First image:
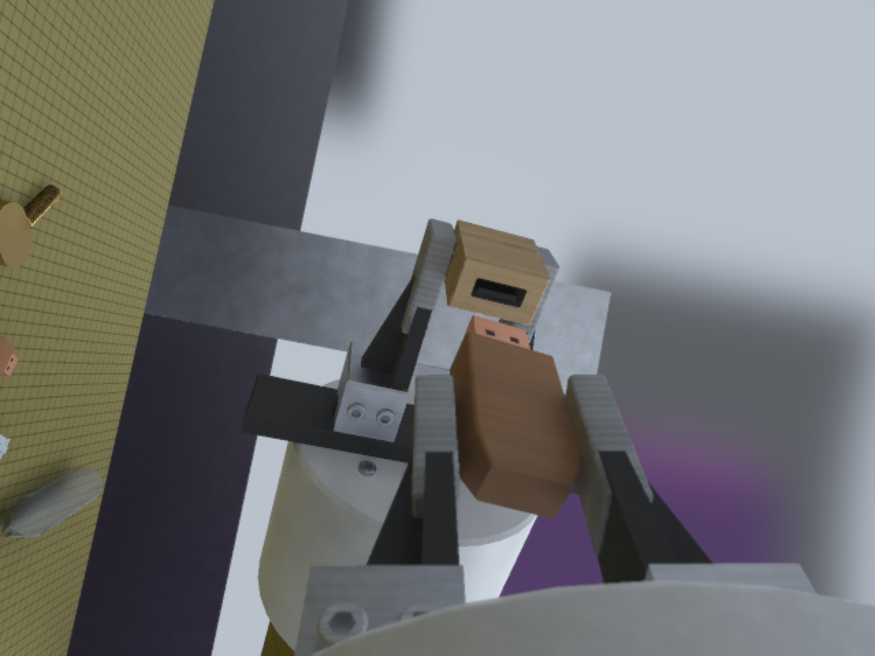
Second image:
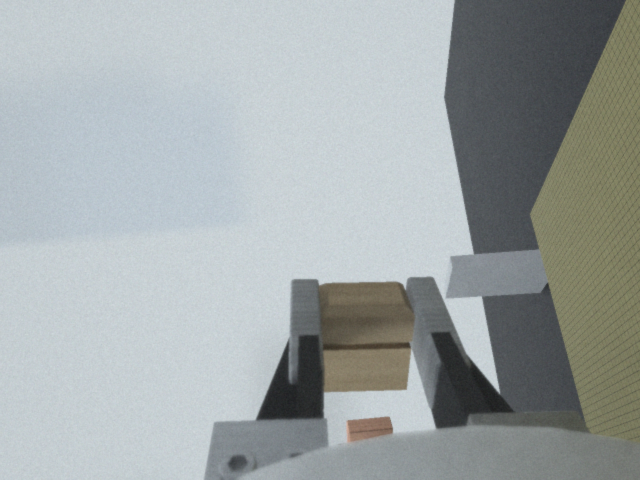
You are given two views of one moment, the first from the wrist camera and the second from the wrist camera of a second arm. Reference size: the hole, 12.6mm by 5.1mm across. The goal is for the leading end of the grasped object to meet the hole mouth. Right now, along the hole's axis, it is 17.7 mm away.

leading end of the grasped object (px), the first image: (495, 330)
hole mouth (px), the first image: (498, 293)
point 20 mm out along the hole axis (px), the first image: (511, 339)
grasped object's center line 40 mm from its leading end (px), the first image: (518, 463)
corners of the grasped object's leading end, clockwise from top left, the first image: (472, 314), (526, 330), (517, 347), (465, 331)
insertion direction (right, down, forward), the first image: [-0.06, -0.53, 0.85]
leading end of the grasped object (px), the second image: (369, 424)
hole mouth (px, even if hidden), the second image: (360, 373)
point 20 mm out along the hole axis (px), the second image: (357, 430)
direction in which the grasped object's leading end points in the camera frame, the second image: [-0.04, -0.90, -0.44]
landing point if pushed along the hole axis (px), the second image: (373, 373)
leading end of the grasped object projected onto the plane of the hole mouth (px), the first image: (485, 290)
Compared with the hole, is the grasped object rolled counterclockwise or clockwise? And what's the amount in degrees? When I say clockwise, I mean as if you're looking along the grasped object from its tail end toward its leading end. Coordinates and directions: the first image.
clockwise, 2°
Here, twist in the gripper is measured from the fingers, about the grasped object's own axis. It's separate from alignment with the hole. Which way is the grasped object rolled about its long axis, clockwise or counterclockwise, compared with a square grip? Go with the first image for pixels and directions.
clockwise
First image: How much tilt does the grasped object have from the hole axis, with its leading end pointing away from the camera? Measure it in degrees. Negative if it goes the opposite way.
1
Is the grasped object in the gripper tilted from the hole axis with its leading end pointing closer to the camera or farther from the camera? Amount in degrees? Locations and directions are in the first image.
farther, 1°
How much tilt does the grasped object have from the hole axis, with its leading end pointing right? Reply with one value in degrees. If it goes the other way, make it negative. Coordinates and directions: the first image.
2
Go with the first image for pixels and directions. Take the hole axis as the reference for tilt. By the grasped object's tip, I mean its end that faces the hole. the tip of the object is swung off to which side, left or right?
right
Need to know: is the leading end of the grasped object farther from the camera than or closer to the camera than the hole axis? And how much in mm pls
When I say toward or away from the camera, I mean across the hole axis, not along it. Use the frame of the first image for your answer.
closer, 1.6 mm
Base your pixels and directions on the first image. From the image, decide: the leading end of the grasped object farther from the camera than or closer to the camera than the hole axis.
closer
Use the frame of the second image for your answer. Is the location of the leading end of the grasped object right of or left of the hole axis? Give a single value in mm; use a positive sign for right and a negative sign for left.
3.2
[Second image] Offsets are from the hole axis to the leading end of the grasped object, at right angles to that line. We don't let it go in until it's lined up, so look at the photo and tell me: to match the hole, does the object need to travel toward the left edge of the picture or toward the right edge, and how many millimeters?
Toward the left edge, 3.2 mm
